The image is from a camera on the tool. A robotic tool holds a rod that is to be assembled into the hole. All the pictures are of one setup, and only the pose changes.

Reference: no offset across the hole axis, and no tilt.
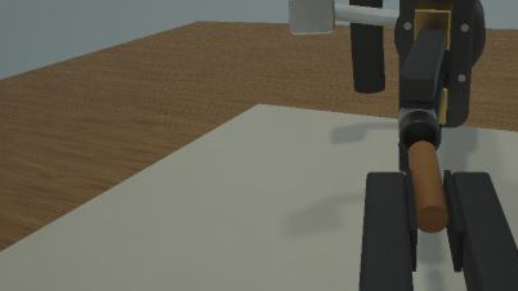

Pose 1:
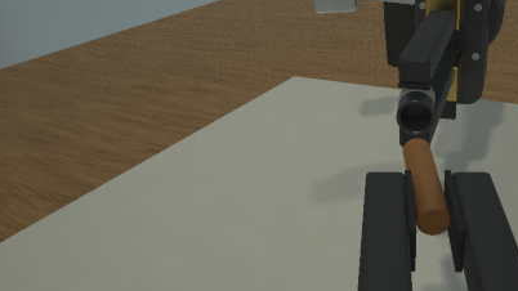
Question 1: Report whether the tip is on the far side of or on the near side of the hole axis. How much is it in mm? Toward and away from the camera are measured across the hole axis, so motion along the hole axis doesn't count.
1.5 mm to the near side
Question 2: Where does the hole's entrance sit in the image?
[415, 118]
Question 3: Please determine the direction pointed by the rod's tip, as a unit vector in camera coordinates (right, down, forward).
[-0.04, -0.42, 0.91]
